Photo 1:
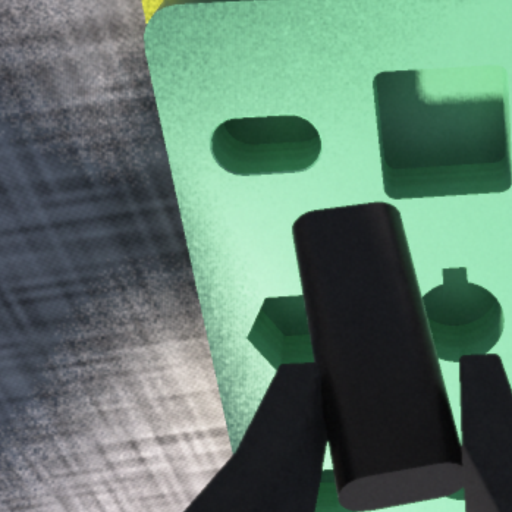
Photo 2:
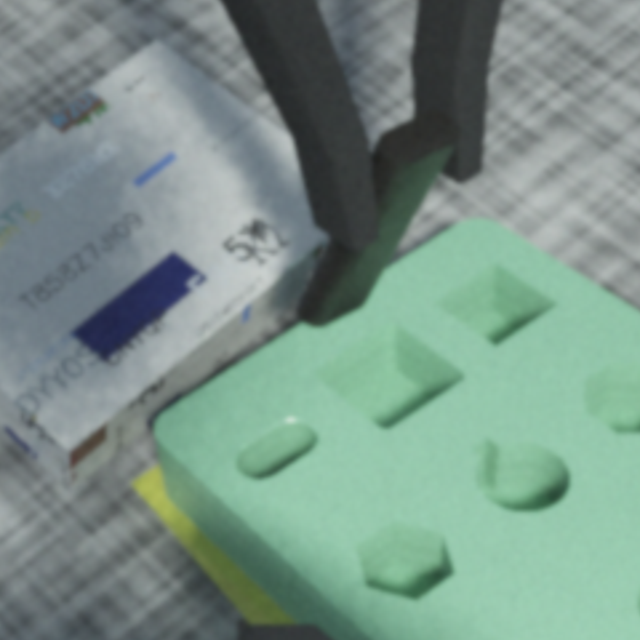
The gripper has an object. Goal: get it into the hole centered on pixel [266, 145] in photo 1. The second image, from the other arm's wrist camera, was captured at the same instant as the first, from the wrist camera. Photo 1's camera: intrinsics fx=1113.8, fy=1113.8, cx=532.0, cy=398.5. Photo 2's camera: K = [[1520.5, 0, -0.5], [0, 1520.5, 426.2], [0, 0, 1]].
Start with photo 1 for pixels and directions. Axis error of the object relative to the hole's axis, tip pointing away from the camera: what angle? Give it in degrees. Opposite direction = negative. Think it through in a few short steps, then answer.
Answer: Tip at x=347, y=225
30 mm back along its center line: x=387, y=412
If it were straight, that would be at x=336, y=347
The difference has a component of 65.1 px further from the camera
At about 8.09 px/mm, that's 65.1 / 8.09 = 8.0 mm
Its back end leans asin(8.0 / 30) = 15° that way, so its tip points nearer to the camera
=> -15
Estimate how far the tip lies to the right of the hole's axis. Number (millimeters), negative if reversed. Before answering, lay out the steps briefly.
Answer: Tip at x=347, y=225, hole at x=266, y=145
Gap along the axis ≈ 27.5 mm
Pushed straight in, it lands at x=353, y=146
Its miss has a component of 86.3 px to the right
Scale that way ≈ 7.12 px/mm
Offset = 86.3 / 7.12 = 12.1 mm
=> 12.1
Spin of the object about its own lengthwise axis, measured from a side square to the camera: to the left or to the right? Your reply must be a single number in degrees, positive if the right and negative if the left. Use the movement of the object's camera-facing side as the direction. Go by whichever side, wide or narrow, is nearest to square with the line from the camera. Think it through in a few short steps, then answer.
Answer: Across its tip, its midline runs from x=292, y=232 to x=400, y=218
Square to the camera, that would run from x=293, y=235 to x=400, y=215
So it's rolled about 4° to the right
=> 4
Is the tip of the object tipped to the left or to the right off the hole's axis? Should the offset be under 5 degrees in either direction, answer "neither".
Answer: left
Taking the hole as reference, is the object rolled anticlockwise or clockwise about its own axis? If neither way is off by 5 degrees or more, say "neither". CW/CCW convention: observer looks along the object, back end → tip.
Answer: neither
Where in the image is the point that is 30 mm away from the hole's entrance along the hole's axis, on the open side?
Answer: x=242, y=232
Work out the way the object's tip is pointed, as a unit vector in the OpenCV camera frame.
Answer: [-0.25, -0.77, 0.59]
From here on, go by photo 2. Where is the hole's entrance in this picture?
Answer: x=276, y=448
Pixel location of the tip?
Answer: x=331, y=302
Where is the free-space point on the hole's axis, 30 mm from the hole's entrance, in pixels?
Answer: x=266, y=326
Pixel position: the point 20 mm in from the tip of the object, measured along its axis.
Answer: x=372, y=226
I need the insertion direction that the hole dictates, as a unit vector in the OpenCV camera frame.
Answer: [0.18, 0.66, 0.73]
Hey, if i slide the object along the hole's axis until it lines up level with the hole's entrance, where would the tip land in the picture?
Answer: x=335, y=415
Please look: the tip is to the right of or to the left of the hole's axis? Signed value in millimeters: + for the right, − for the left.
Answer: 10.3
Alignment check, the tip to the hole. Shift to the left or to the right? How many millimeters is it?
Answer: 10.3 mm left
